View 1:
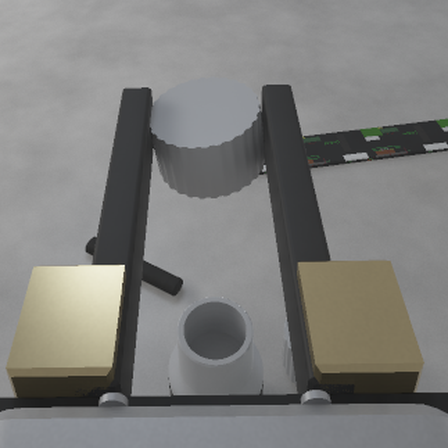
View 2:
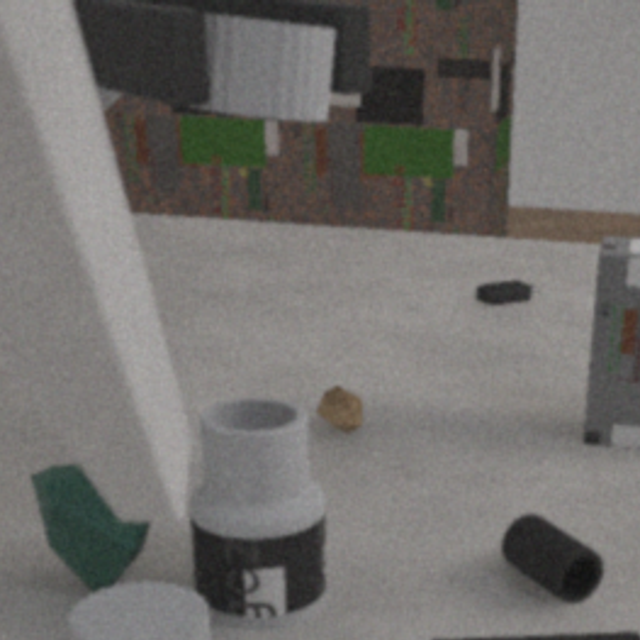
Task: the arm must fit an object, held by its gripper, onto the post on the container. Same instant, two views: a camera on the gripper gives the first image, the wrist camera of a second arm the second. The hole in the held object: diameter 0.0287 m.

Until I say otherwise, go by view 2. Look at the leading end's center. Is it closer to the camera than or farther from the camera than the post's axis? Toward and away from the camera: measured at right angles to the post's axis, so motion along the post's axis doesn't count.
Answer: closer
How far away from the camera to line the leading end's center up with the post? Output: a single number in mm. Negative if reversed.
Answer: +6.3
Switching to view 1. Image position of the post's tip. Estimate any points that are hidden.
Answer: (215, 329)
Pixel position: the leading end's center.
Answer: (212, 158)
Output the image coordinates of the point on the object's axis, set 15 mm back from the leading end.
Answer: (205, 121)
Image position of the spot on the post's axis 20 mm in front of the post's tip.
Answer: (214, 294)
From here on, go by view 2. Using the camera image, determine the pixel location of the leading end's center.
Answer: (254, 111)
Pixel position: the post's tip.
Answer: (253, 415)
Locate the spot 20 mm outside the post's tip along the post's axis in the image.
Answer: (250, 340)
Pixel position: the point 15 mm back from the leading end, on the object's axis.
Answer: (258, 41)
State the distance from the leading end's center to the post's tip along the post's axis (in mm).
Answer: 76.2 mm
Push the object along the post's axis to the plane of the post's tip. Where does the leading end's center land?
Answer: (266, 423)
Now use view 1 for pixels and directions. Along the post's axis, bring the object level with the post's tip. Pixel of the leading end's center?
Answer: (215, 312)
